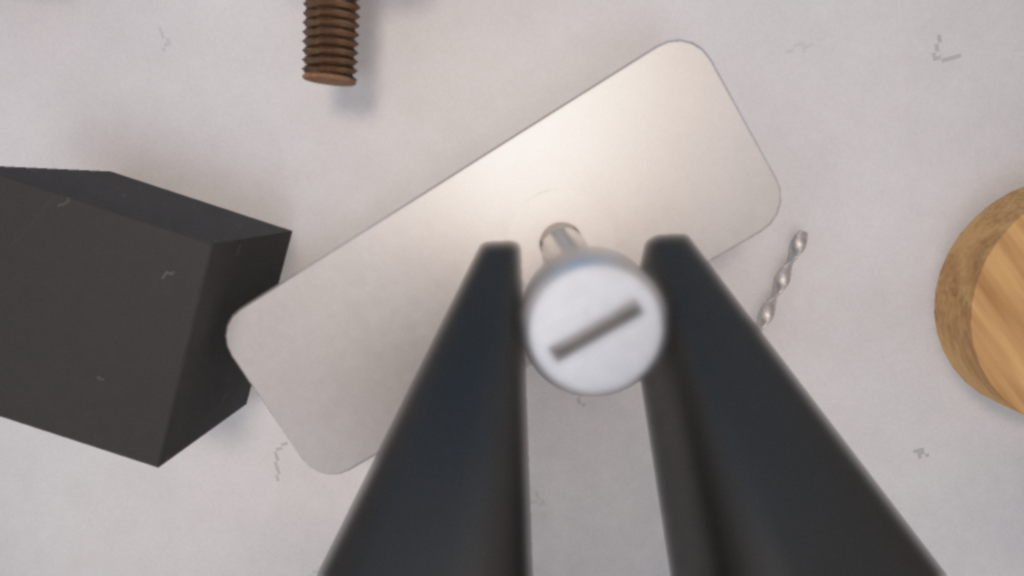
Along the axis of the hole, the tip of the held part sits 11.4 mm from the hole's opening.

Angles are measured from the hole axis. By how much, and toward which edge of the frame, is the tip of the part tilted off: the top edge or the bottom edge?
5° toward the top edge

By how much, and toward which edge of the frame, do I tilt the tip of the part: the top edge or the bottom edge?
5° toward the bottom edge

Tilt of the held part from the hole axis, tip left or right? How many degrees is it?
2 degrees left
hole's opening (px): (561, 243)
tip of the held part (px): (563, 249)
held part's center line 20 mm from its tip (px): (577, 284)
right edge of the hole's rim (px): (582, 243)
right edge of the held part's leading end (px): (585, 249)
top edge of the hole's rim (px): (561, 221)
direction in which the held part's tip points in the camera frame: [0.01, -0.24, 0.97]
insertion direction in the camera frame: [0.04, -0.15, 0.99]
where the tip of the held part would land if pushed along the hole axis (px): (561, 242)
